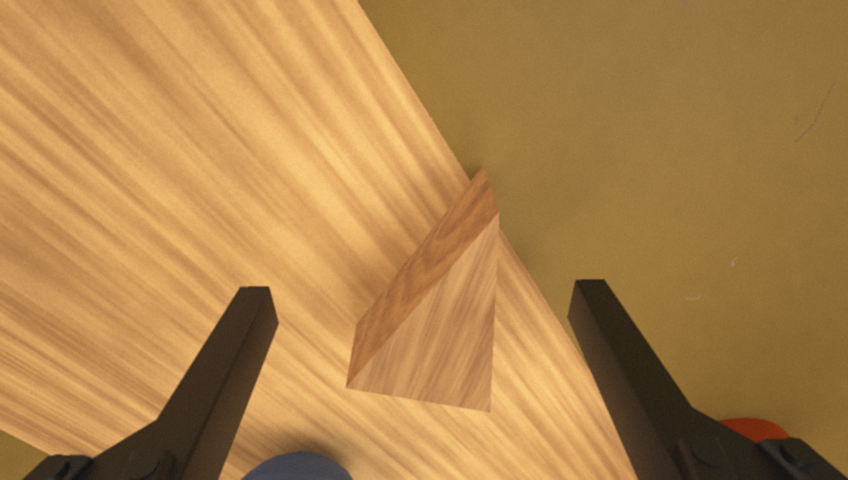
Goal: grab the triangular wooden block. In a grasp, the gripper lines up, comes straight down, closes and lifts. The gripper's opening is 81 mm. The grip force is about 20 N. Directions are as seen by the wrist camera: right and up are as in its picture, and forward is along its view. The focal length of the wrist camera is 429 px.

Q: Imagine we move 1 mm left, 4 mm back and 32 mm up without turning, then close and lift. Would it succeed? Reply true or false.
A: true

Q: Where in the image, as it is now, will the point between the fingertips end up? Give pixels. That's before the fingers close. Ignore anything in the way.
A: [418, 182]

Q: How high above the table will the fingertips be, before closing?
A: 9 mm

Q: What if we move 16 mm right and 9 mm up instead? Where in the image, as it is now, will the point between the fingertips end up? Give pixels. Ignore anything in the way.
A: [482, 269]

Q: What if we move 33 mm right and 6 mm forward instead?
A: [538, 299]
